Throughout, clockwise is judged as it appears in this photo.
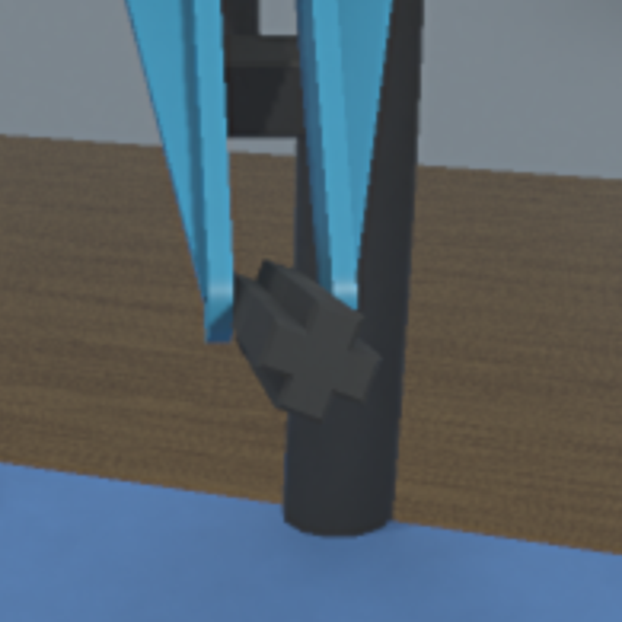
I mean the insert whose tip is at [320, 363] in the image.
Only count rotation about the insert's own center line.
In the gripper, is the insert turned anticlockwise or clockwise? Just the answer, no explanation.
Clockwise
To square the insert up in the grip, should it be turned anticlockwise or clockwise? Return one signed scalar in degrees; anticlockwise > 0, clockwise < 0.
21
